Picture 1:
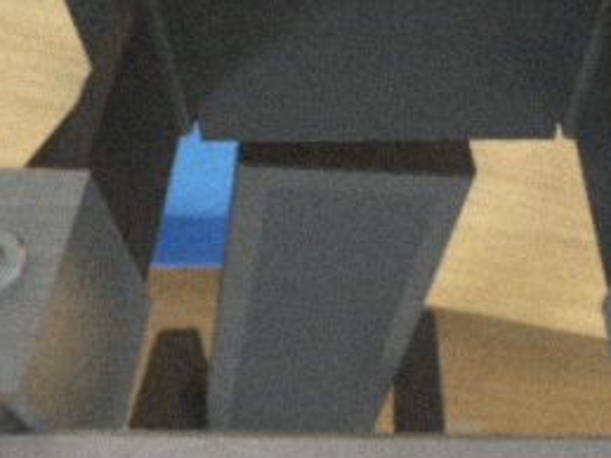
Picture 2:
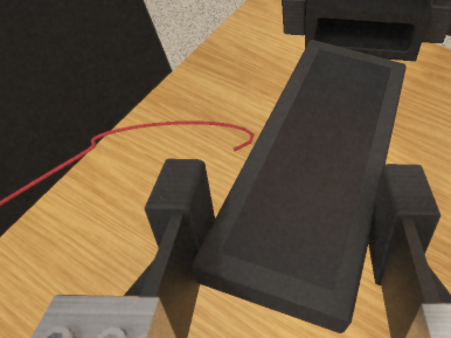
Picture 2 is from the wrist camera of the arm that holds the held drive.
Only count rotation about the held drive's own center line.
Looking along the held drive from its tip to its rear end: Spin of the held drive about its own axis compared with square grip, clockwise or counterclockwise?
counterclockwise
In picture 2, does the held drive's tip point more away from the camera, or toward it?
away
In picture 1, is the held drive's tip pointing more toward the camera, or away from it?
toward
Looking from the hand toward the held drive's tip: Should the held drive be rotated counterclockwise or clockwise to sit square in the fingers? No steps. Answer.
counterclockwise
